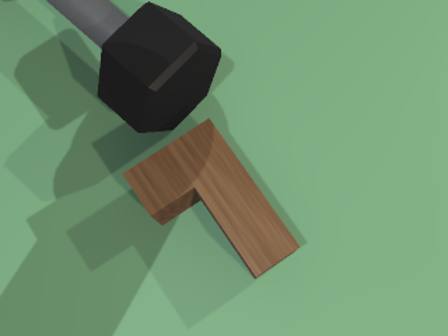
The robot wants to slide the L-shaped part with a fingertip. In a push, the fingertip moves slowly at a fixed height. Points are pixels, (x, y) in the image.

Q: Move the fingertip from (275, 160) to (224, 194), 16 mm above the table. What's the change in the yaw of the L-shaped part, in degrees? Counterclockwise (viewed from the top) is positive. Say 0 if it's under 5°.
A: 0
